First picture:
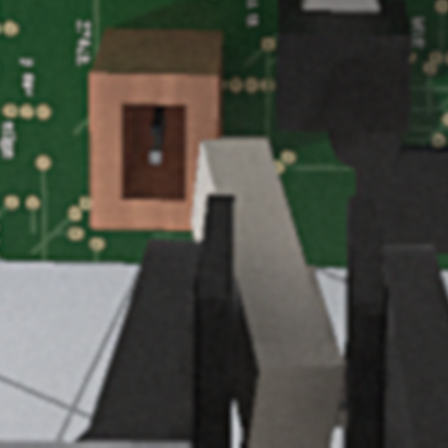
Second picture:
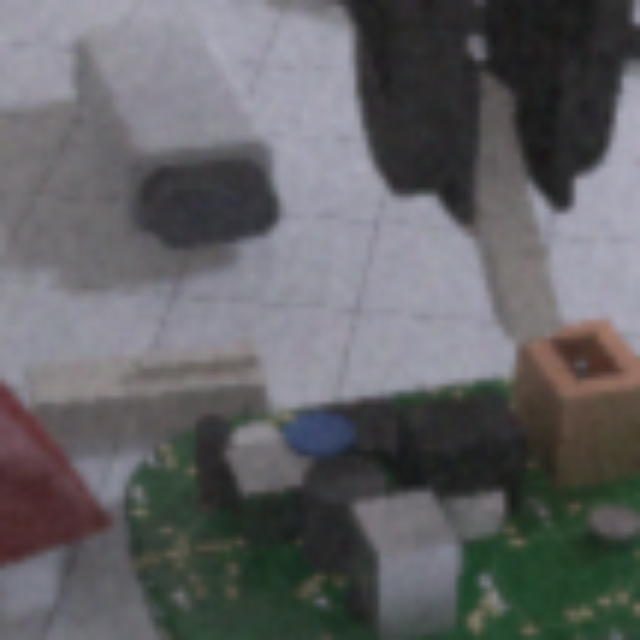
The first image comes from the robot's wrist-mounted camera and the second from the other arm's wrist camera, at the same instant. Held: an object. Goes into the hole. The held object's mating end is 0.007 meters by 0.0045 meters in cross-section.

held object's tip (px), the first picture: (227, 177)
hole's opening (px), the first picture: (153, 152)
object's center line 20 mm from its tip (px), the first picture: (287, 397)
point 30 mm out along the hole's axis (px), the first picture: (110, 367)
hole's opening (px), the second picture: (585, 356)
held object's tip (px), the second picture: (530, 329)
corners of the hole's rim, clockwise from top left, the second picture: (546, 339), (594, 332), (625, 373), (576, 381)
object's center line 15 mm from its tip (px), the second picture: (489, 168)
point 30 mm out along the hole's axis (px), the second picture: (615, 41)
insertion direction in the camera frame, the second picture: [-0.05, 0.80, 0.60]
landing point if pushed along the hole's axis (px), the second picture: (528, 363)
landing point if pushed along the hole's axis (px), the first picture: (229, 157)

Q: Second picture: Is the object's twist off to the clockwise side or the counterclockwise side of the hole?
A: clockwise

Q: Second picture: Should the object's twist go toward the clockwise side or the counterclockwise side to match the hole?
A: counterclockwise

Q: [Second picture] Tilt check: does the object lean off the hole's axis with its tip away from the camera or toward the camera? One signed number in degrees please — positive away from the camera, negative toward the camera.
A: -10

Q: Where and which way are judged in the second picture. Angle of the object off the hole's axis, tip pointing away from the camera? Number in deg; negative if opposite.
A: -10

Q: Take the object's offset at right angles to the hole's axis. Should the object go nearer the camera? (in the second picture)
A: No

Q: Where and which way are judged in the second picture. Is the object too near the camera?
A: Yes

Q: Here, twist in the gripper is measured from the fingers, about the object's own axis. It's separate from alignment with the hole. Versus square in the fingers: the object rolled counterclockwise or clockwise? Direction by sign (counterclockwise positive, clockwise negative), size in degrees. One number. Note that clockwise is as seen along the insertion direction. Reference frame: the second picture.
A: -6
